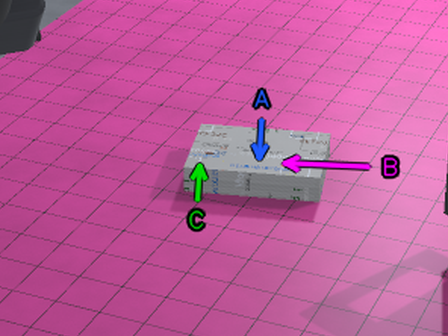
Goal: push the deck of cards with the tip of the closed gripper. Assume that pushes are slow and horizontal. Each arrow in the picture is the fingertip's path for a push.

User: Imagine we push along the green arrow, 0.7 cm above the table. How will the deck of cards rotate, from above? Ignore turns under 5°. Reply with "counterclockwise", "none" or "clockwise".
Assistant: clockwise

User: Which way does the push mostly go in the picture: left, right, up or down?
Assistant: up

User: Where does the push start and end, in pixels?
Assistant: From (197, 199) to (199, 165)
